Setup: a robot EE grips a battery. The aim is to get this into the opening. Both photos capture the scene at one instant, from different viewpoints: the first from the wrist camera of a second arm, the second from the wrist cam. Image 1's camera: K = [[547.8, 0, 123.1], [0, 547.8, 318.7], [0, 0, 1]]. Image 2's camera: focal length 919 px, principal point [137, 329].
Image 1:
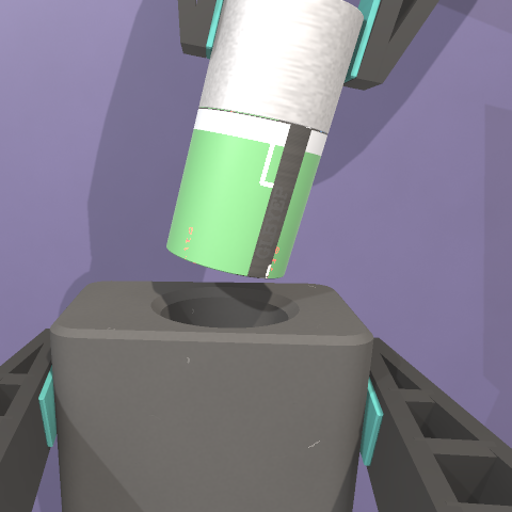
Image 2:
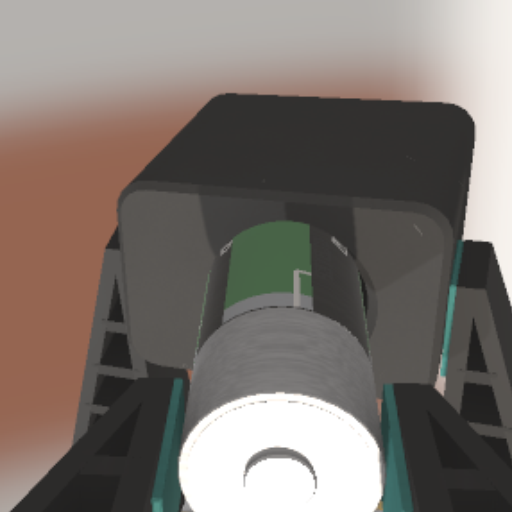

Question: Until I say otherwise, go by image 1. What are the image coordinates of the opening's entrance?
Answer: [223, 304]
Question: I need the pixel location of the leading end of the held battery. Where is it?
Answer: [224, 260]
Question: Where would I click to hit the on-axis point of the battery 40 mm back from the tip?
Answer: [277, 63]
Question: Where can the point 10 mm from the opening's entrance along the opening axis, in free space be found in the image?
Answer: [225, 257]
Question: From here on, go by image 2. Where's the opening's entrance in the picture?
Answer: [292, 302]
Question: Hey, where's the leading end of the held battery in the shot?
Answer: [282, 289]
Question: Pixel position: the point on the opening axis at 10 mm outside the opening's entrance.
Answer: [279, 330]
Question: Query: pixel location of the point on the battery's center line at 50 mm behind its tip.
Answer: [280, 478]
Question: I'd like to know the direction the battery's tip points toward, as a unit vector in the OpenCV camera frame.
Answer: [0.14, -0.51, 0.85]
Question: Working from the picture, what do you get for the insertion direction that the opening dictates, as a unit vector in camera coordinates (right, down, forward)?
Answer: [0.36, -0.50, 0.79]
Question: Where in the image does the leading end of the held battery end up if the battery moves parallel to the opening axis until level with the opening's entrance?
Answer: [293, 268]
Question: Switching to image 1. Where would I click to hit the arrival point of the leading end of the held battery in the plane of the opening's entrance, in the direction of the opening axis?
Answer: [223, 296]
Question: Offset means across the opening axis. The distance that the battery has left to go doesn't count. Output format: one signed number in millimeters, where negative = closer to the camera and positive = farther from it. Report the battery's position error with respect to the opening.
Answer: 7.0
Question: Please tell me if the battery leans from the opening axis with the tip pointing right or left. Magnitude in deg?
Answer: left, 13°
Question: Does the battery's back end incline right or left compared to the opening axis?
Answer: right
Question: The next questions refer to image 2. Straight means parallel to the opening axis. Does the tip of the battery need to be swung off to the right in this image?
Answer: Yes.
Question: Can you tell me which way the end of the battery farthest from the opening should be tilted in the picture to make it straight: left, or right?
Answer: Left
